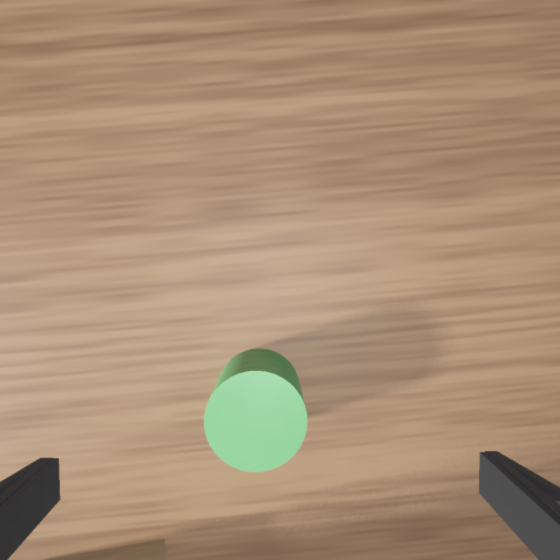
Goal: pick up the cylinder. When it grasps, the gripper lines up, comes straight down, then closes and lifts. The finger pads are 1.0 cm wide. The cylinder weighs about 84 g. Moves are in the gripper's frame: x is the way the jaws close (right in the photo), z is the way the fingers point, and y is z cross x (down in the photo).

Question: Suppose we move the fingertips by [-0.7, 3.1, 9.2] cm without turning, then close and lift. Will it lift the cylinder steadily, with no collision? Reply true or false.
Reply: false

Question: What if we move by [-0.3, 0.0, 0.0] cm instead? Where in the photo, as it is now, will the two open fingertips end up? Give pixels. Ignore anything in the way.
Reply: [48, 478] and [467, 472]

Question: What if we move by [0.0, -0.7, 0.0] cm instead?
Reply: [59, 447] and [479, 441]

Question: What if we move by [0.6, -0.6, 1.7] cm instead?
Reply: [115, 423] and [468, 419]

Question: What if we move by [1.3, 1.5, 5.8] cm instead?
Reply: [178, 431] and [433, 428]
